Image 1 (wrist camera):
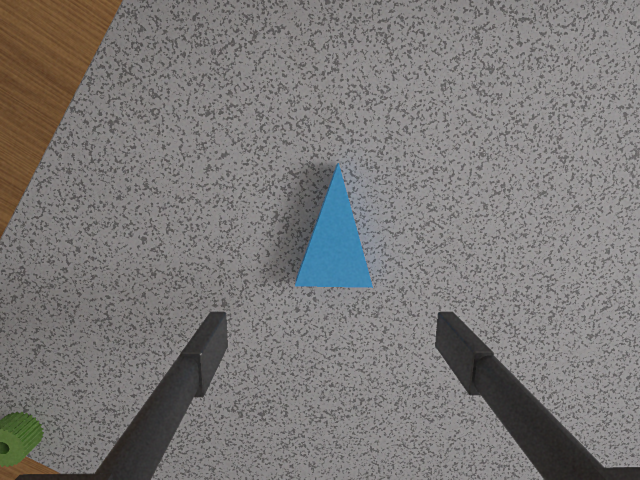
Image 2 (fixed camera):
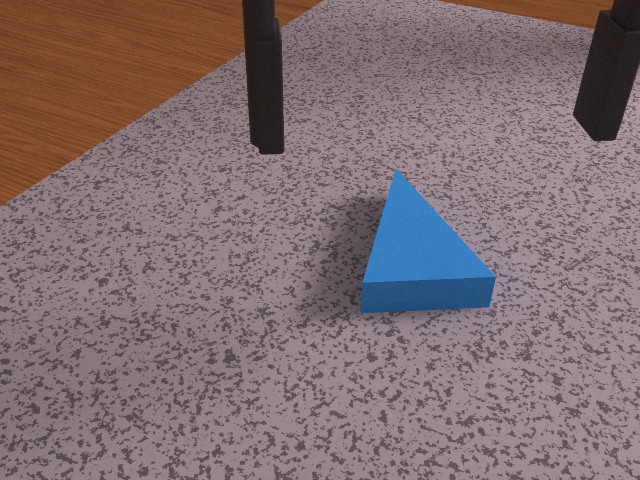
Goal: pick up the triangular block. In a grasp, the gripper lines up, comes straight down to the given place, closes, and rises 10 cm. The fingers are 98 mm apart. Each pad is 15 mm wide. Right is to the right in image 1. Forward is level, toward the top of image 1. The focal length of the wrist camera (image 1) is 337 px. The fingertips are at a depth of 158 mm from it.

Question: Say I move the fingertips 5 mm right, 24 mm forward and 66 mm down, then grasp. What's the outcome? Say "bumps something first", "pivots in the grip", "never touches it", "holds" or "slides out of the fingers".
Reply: holds
